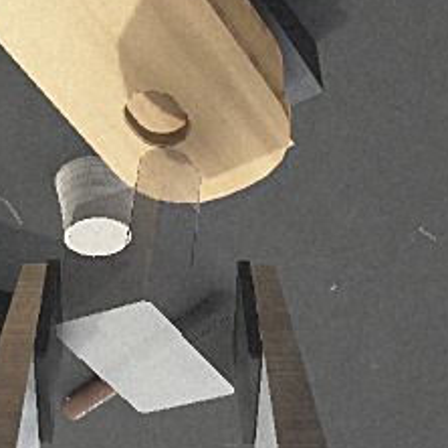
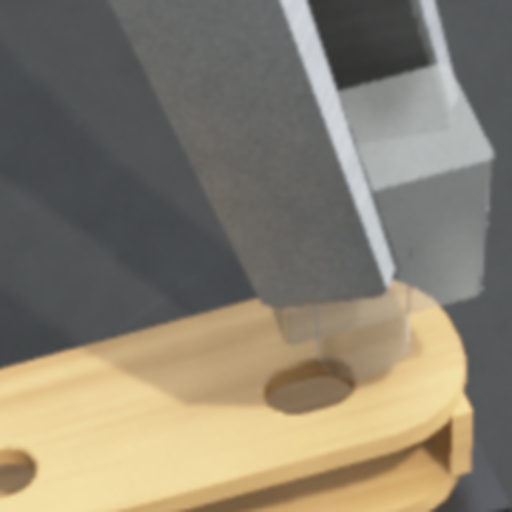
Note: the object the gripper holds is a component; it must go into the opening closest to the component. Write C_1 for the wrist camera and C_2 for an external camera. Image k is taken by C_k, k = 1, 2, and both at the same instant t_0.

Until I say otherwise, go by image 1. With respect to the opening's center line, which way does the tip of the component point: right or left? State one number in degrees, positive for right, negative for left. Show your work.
Tip at [170, 170]
30 mm back along its center line: [151, 308]
If it were straight, that would be at [167, 303]
The difference has a component of 15.9 px left
At about 6.3 px/mm, that's 15.9 / 6.3 = 2.5 mm
Its back end leans asin(2.5 / 30) = 5° that way, so its tip points right
Final answer: 5

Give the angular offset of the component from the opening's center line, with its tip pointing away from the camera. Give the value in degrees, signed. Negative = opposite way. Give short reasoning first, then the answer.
If it were straight, the component would be seen about 44° from end-on
It's seen about 47° from end-on
Its back end leans 47 - 44 = 3° away from the camera, so its tip points toward the camera
Final answer: -3

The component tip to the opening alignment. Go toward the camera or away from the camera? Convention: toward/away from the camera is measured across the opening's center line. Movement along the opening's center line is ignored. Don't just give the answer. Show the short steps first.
Image 1: tip at [170, 170], opening at [156, 119]
Image 2: tip at [362, 351], opening at [309, 385]
Let g be the gap along the axis, d the offset away from image 1's camera, and s the offset to the right in image 1
s ≈ 2.7 mm
In image 1 it looks 9.0 mm out along the axis: 0.66 g + 0.75 d - 0.01 s = 9.0
In image 2 it looks 4.1 mm out along the axis: 0.72 g - 0.21 d + 0.67 s = 4.1
Solving: g = 5.3 mm, d = 7.3 mm
Final answer: toward

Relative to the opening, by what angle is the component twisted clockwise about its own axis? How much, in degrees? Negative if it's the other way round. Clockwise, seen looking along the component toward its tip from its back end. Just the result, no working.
1

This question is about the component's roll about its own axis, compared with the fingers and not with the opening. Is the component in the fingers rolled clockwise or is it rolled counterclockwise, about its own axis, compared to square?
counterclockwise
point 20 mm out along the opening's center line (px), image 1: [153, 201]
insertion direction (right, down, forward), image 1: [0.06, -0.66, 0.75]
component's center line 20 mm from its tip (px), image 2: [364, 251]
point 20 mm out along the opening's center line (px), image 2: [303, 279]
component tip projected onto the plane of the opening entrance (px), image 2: [363, 379]
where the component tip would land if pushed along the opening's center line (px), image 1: [171, 150]
